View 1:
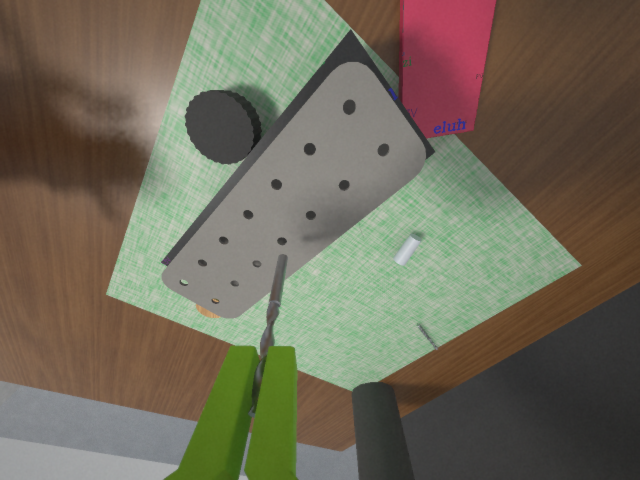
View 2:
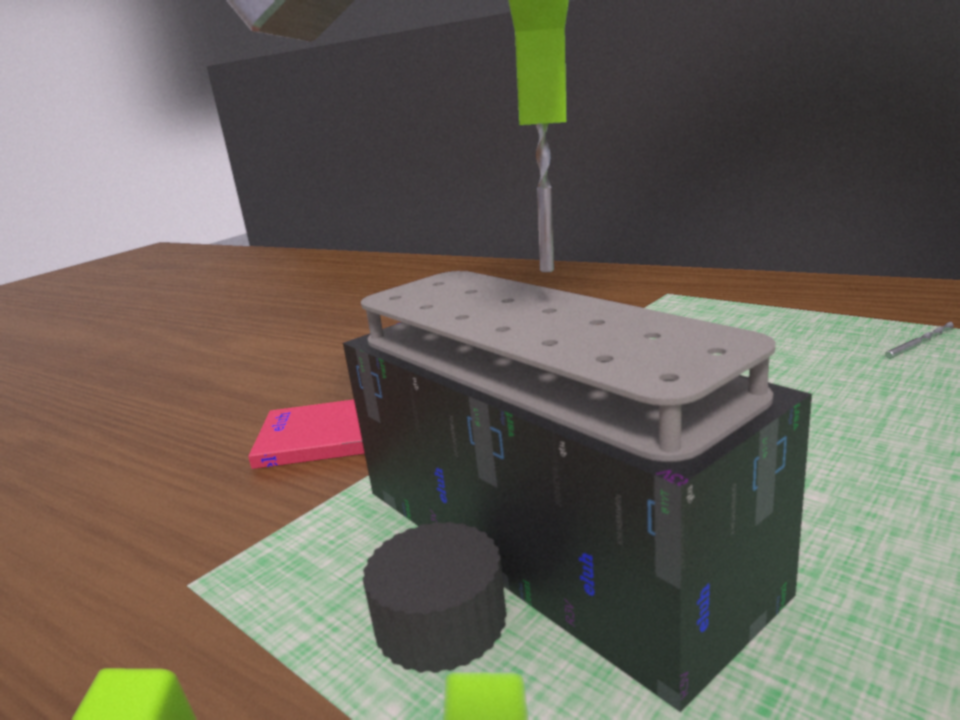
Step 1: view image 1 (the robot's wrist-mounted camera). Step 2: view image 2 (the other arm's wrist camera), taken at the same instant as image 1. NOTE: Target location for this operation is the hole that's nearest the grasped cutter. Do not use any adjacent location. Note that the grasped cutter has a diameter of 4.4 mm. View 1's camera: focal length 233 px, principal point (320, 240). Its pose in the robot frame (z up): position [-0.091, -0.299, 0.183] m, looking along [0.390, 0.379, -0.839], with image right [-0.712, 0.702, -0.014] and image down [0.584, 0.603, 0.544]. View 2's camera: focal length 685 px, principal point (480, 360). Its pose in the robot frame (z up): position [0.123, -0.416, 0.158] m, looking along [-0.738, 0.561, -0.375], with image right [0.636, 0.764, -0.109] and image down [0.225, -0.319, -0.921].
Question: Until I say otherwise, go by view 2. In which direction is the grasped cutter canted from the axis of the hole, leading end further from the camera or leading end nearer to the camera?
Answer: nearer

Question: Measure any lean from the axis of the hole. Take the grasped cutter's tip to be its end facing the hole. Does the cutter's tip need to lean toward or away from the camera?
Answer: It needs to lean away from the camera.

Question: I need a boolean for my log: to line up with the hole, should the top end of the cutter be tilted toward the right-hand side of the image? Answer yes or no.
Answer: no

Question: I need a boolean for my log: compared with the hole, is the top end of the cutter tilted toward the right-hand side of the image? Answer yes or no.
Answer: yes

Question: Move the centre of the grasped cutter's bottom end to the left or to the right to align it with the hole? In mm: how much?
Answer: 0.2 mm left

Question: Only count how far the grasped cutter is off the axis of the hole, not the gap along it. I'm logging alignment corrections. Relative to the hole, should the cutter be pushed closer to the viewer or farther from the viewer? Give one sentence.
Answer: It should be pushed closer to the viewer.
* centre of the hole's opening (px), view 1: (282, 241)
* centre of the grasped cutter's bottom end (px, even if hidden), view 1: (283, 257)
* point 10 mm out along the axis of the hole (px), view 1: (278, 253)
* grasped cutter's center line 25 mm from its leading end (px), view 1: (275, 301)
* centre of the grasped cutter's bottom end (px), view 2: (547, 270)
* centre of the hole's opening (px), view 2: (549, 310)
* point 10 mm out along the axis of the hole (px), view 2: (547, 281)
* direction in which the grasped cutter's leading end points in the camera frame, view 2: [0.07, 0.93, 0.35]
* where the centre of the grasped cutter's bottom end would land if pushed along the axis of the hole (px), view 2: (549, 308)
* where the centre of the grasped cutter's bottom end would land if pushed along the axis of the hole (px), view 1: (286, 241)
